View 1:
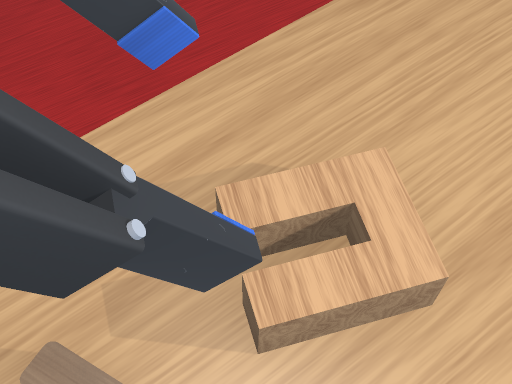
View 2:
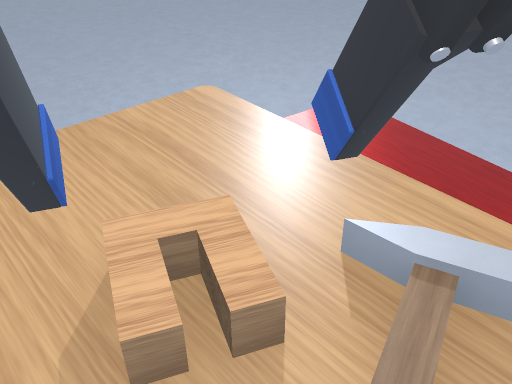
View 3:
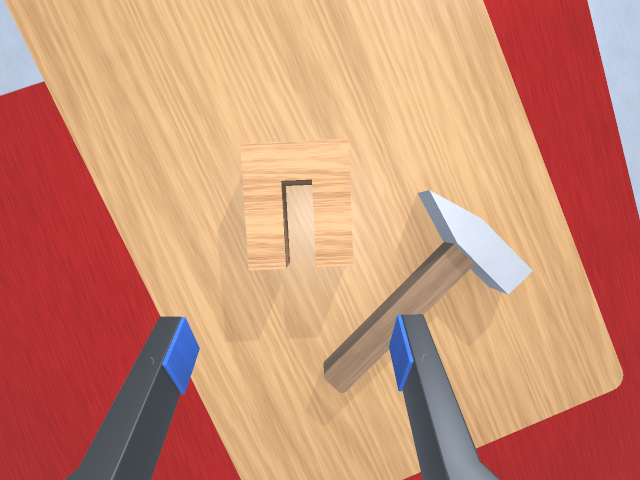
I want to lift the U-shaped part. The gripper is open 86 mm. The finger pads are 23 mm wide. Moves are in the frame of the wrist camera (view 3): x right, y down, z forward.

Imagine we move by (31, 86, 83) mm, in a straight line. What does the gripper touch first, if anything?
Nothing
